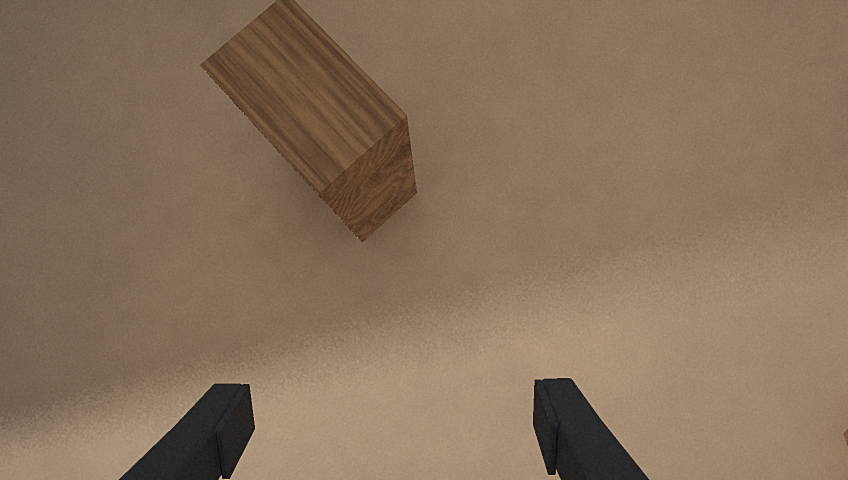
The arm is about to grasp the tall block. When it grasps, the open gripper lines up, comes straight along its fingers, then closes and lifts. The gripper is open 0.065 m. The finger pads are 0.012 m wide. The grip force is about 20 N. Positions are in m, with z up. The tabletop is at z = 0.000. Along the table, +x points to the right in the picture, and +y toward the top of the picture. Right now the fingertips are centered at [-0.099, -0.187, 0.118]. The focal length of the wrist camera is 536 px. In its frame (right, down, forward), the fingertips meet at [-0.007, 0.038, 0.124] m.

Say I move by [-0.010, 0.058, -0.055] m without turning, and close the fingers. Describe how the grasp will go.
It slips out as the fingers close.

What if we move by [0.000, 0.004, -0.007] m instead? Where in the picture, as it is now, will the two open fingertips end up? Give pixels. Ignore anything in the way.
[263, 383] and [527, 379]

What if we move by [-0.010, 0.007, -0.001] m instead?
[212, 372] and [487, 368]
